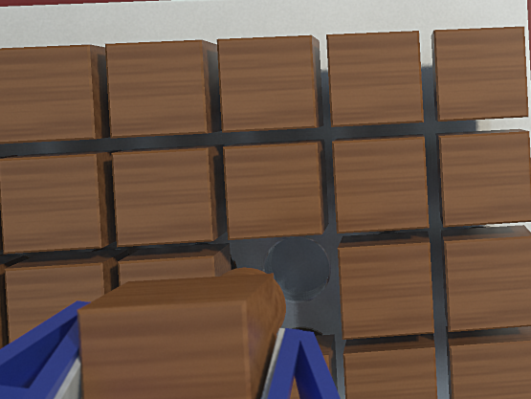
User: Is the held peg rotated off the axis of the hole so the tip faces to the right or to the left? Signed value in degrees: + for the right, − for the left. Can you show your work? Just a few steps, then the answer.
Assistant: Tip at [247, 305]
30 mm back along its center line: [203, 350]
If it were straight, that would be at [212, 350]
The difference has a component of 9.2 px to the left
At about 6.84 px/mm, that's 9.2 / 6.84 = 1.3 mm
Its back end leans asin(1.3 / 30) = 2° that way, so its tip points to the right
=> +2
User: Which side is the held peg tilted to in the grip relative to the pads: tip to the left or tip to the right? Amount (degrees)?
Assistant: 5° right
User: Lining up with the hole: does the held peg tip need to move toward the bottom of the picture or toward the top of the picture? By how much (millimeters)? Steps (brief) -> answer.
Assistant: Tip at [247, 305], hole at [296, 269]
Gap along the axis ≈ 79.8 mm
Pushed straight in, it lands at [298, 239]
Its miss has a component of 30.5 px toward the top of the picture
Scale that way ≈ 3.67 px/mm
Offset = 30.5 / 3.67 = 8.3 mm
=> 8.3 mm down
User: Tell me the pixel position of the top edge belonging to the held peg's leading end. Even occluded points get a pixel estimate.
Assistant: [247, 276]
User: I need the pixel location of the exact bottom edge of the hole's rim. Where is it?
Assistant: [296, 301]
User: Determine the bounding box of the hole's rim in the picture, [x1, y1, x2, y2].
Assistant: [264, 237, 329, 301]
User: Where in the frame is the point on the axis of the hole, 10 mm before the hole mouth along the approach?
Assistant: [292, 276]
